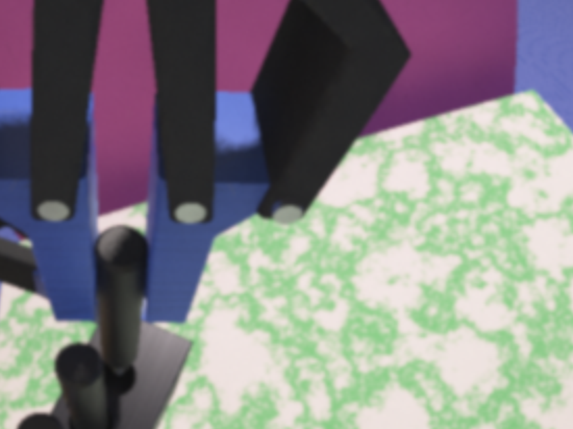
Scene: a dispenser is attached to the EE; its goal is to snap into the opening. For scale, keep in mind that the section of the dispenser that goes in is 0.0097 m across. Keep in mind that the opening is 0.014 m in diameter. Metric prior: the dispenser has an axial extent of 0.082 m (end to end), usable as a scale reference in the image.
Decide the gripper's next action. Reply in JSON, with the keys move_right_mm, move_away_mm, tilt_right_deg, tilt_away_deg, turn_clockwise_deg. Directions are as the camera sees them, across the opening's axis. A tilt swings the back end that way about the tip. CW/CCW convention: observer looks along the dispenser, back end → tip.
{"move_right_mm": -1.3, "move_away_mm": -0.8, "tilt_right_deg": 0, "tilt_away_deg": 0, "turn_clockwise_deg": 0}

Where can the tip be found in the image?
(119, 372)

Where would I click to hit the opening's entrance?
(114, 375)

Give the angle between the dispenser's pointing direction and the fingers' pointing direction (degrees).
7°

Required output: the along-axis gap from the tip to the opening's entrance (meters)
0.0016 m

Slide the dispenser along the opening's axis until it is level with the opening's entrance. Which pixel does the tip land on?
(119, 373)

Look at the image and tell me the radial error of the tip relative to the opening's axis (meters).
0.0015 m
